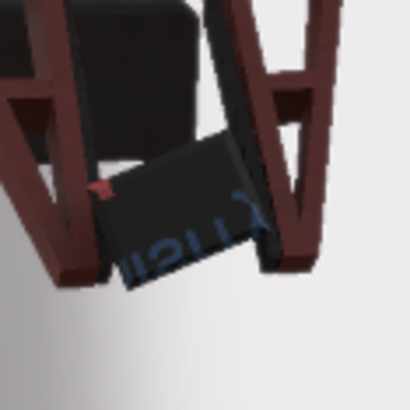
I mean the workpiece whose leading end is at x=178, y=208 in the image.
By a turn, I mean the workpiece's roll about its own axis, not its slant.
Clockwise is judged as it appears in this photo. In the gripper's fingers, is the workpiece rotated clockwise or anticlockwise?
anticlockwise
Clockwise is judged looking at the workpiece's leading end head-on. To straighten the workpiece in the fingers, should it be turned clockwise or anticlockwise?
clockwise
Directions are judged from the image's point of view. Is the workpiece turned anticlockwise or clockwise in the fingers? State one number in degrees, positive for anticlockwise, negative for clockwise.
+19
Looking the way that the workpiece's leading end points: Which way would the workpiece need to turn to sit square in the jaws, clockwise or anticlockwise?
anticlockwise
